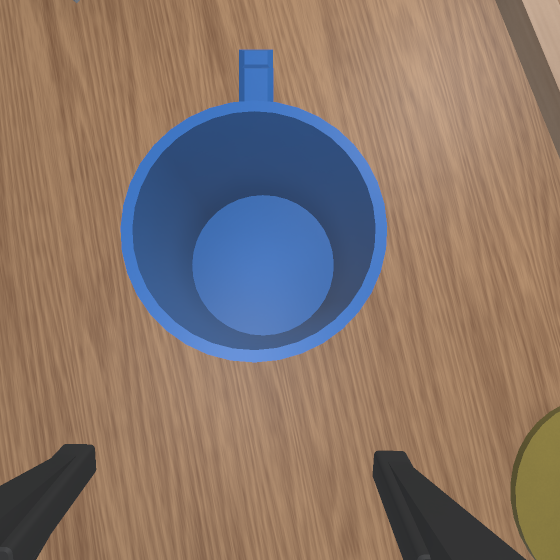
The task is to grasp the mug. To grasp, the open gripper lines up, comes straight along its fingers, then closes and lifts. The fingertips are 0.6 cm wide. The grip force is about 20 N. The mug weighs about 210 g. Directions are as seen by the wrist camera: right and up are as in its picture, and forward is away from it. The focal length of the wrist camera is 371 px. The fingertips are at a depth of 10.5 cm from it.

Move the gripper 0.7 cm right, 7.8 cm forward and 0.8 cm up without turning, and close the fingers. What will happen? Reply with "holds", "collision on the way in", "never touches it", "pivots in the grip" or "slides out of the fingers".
never touches it
